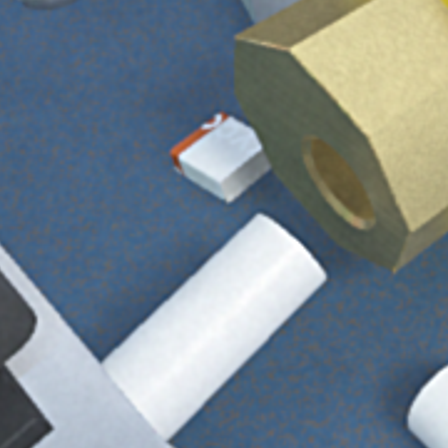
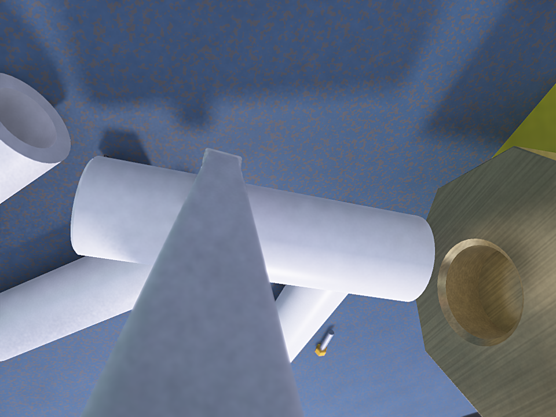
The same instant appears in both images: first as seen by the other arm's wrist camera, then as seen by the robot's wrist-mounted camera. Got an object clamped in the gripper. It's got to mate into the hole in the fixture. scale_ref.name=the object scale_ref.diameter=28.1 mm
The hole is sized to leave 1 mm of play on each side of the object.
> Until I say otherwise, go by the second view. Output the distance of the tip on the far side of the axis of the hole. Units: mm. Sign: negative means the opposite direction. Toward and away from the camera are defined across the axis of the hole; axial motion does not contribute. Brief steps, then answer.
The second view: tip at (409, 258), hole at (475, 291)
The first view: tip at (291, 247), hole at (337, 183)
Let g be the gap along the axis, d the offset away from the second view's camera, and s the offset downward in the second view
s ≈ -10.5 mm
In the second view it looks 18.5 mm out along the axis: 0.68 g + 0.73 d + 0.04 s = 18.5
In the first view it looks 22.1 mm out along the axis: 0.94 g - 0.03 d - 0.34 s = 22.1
Solving: g = 19.9 mm, d = 7.3 mm
Answer: 7.3
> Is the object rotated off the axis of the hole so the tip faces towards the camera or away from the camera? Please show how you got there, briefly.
If it were straight, the object would be seen about 51° from end-on
It's seen about 60° from end-on
Its rear end leans 60 - 51 = 9° away from the camera, so its tip points towards the camera
Answer: towards
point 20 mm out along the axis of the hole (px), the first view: (283, 220)
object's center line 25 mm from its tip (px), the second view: (338, 246)
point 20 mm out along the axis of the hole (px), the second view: (426, 291)
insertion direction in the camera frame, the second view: [0.93, 0.07, 0.36]
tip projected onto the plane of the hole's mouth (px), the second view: (456, 259)
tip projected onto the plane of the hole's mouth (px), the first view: (343, 210)
